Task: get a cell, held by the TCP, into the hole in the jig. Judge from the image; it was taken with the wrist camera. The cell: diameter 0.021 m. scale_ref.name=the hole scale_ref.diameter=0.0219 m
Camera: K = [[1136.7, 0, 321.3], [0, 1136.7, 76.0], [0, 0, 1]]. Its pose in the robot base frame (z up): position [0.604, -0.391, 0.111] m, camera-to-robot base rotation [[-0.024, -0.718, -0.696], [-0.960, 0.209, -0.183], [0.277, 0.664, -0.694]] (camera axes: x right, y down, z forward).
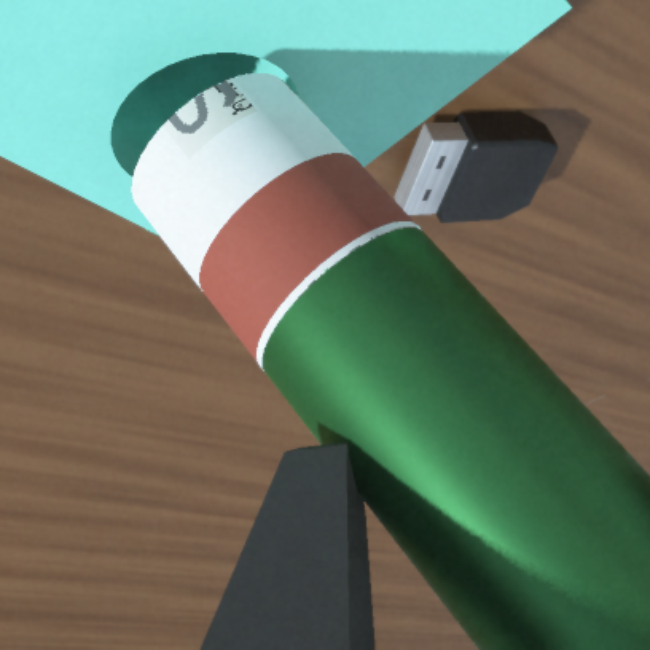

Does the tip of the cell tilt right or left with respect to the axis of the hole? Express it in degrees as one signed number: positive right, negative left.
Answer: -20
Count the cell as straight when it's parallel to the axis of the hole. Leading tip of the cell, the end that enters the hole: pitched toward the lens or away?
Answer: Toward the lens
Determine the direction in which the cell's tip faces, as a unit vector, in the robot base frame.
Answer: [0.14, 0.36, -0.92]
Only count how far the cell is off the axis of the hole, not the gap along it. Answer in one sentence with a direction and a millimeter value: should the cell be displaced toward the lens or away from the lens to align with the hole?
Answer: It should be displaced 1.2 mm away from the lens.
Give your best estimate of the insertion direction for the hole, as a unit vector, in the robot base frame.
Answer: [0.00, 0.00, -1.00]
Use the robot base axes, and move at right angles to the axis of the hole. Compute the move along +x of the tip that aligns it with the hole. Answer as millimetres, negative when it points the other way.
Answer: -1.2
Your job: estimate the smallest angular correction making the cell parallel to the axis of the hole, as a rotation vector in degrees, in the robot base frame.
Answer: [-21, 8, 0]
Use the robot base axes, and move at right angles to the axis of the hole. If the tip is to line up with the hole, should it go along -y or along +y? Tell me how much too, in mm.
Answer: 0.3 mm -y
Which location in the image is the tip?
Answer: (212, 144)
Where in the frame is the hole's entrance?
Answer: (207, 126)
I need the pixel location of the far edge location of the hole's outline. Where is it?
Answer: (225, 186)
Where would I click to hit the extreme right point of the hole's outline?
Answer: (300, 98)
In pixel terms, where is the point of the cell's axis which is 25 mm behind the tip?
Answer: (353, 311)
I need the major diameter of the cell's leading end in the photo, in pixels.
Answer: 192
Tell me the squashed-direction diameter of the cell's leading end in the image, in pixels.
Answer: 94
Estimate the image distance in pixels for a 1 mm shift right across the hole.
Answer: 8.9
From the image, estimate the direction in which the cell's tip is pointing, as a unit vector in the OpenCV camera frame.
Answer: [-0.61, -0.64, 0.48]
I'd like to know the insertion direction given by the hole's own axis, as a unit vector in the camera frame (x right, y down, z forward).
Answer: [-0.28, -0.66, 0.69]
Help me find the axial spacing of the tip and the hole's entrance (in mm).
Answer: 4.0
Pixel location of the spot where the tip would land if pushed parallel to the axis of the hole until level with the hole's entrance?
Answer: (204, 119)
